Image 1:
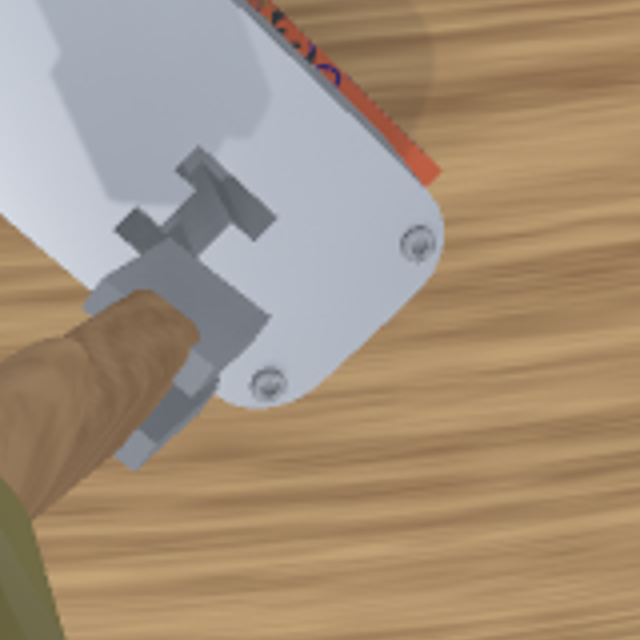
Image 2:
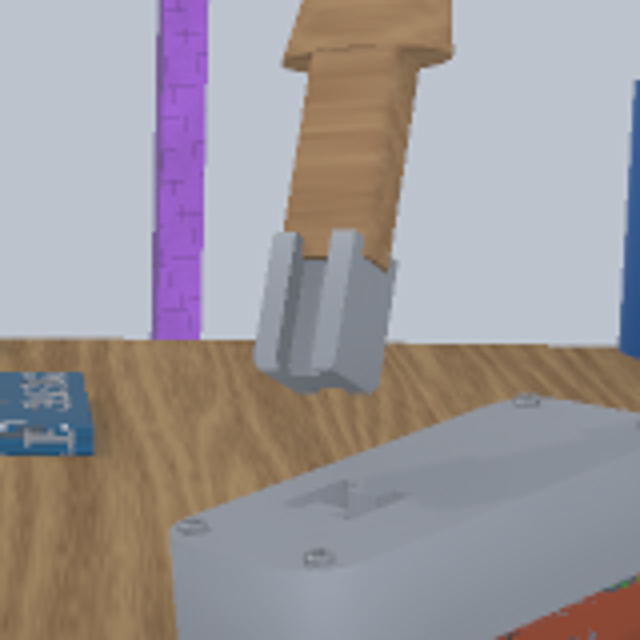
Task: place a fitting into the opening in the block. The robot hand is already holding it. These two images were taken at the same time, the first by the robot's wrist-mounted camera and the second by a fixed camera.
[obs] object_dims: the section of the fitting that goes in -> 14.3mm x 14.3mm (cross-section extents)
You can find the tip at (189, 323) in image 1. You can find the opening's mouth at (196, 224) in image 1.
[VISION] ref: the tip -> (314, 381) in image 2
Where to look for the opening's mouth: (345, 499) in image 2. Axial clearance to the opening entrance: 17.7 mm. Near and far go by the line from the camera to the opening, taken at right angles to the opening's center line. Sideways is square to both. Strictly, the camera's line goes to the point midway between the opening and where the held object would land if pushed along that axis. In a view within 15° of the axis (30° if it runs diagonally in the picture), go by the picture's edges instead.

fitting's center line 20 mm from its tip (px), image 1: (124, 372)
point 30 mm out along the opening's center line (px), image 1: (252, 346)
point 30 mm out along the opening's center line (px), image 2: (334, 308)
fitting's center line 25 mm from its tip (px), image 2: (339, 226)
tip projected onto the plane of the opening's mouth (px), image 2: (321, 492)
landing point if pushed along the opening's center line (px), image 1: (161, 252)
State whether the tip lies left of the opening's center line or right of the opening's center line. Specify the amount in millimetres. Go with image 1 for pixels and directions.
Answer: 5 mm left
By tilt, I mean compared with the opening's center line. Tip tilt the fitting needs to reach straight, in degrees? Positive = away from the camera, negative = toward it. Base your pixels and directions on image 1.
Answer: -25°
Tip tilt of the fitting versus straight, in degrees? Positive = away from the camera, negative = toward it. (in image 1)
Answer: +25°
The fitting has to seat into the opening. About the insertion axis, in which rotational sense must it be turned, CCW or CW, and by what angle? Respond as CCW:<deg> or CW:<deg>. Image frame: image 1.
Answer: CW:13
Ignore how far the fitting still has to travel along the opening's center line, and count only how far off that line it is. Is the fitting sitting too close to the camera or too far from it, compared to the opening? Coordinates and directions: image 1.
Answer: Too far
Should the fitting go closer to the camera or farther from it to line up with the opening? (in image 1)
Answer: Closer
